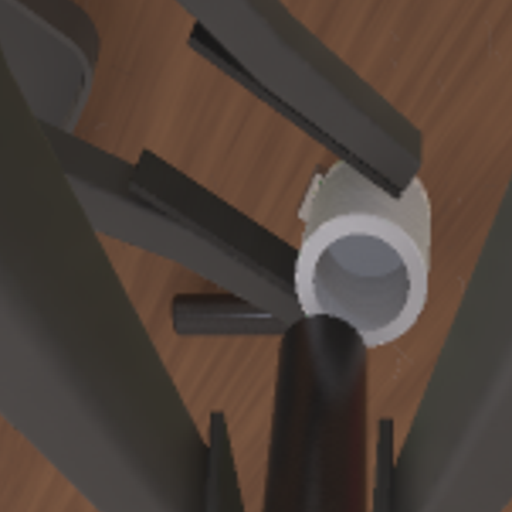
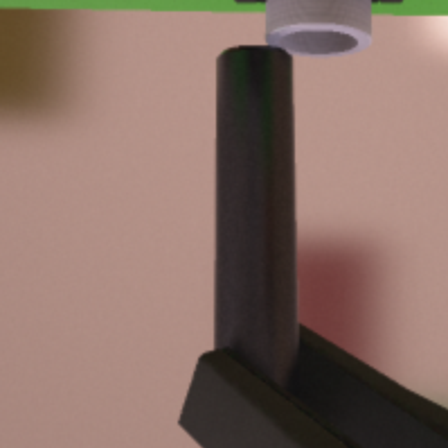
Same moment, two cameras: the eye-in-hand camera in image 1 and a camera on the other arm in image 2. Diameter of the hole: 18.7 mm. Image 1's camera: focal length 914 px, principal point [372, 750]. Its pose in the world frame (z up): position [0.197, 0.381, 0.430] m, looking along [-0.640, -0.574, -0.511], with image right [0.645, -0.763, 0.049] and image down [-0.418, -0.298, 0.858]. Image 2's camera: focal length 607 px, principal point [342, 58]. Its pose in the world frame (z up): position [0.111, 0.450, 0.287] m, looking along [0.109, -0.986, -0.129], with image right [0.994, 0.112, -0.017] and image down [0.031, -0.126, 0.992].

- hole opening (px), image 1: [361, 284]
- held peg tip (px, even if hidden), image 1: [323, 353]
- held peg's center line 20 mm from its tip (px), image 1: [320, 412]
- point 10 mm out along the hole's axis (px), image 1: [357, 312]
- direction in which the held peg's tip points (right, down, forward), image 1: [0.00, -0.81, 0.59]
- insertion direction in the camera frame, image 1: [0.07, -0.80, 0.59]
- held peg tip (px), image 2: [255, 52]
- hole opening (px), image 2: [318, 42]
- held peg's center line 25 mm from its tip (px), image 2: [255, 159]
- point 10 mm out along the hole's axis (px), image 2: [318, 84]
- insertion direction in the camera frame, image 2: [0.00, -0.96, 0.28]
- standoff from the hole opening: 2.1 mm
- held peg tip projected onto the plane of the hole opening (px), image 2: [255, 44]
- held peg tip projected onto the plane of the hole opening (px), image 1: [324, 348]
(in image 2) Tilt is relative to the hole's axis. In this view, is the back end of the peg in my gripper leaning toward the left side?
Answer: No
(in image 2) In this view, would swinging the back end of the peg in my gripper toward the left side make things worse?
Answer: No
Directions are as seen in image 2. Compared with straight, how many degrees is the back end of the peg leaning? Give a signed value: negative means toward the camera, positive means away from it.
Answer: +3°
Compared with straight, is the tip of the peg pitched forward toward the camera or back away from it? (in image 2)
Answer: The tip is pitched forward toward the camera.
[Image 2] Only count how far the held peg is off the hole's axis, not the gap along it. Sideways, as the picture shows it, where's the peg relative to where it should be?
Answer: Too far left
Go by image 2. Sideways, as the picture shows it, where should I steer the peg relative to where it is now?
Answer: Further right
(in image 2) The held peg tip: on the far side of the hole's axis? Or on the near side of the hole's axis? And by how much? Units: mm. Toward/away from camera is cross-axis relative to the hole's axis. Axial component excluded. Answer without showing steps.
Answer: 2.4 mm to the far side
